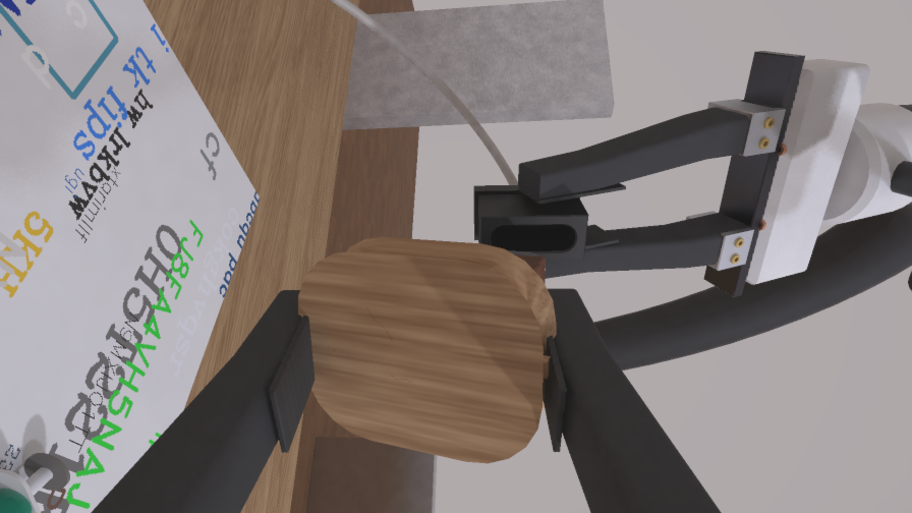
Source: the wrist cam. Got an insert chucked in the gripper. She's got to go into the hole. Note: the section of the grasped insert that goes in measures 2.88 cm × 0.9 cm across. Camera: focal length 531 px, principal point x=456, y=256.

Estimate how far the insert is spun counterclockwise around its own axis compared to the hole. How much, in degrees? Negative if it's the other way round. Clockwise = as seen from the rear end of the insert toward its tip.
3
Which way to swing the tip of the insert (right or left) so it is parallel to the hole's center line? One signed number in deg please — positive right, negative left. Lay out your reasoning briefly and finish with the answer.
Tip at x=509, y=259
50 mm back along its center line: x=458, y=311
If it were straight, that would be at x=524, y=346
The difference has a component of 56.3 px left
At about 3.74 px/mm, that's 56.3 / 3.74 = 15.1 mm
Its rear end leans asin(15.1 / 50) = 18° that way, so its tip points right
So: -18
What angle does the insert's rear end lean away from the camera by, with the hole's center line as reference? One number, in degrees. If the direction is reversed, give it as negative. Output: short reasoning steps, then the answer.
Tip at x=509, y=259
50 mm back along its center line: x=458, y=311
If it were straight, that would be at x=524, y=346
The difference has a component of 39.7 px closer to the camera
At about 3.12 px/mm, that's 39.7 / 3.12 = 12.7 mm
Its rear end leans asin(12.7 / 50) = 15° that way, so its tip points farther from the camera
So: -15
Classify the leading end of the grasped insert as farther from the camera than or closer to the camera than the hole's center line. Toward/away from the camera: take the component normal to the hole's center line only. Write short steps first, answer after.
Tip at x=509, y=259, hole at x=533, y=239
Gap along the axis ≈ 4.7 mm
Pushed straight in, it lands at x=508, y=253
Its miss has a component of 8.6 px farther from the camera
Scale that way ≈ 2.51 px/mm
Offset = 8.6 / 2.51 = 3.4 mm
So: Farther
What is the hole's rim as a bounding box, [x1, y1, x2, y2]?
[491, 225, 575, 252]
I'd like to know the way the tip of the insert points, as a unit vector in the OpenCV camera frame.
[0.36, -0.27, 0.89]
